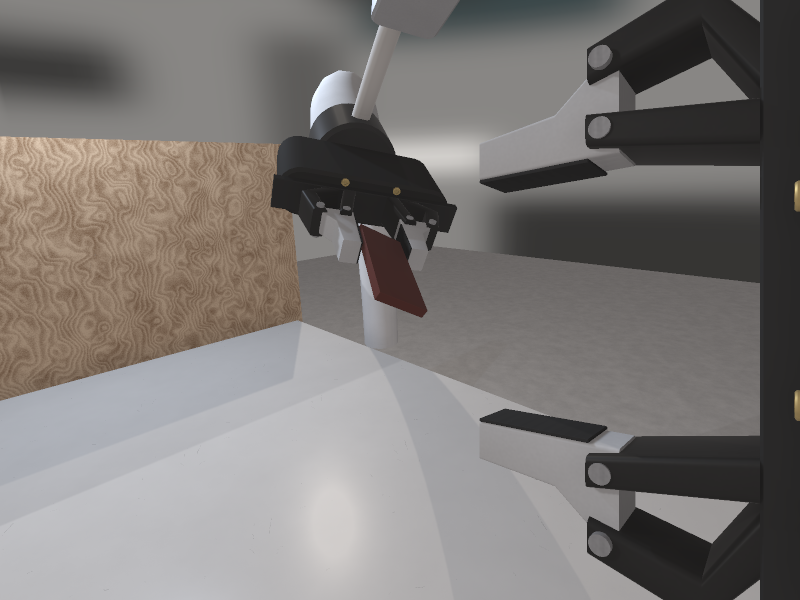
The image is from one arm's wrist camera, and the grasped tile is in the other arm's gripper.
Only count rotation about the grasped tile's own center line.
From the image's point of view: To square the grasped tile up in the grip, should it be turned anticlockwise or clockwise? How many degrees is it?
anticlockwise, 18 degrees

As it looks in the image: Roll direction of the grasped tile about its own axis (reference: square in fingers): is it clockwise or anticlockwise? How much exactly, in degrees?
clockwise, 18 degrees

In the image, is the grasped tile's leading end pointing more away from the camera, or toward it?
toward
